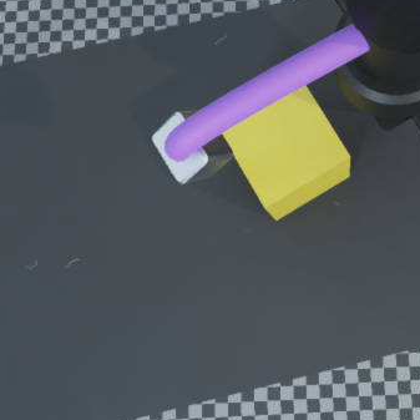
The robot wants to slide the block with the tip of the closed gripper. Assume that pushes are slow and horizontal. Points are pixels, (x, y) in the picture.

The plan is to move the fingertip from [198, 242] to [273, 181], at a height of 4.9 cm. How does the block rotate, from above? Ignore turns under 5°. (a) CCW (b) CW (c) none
a
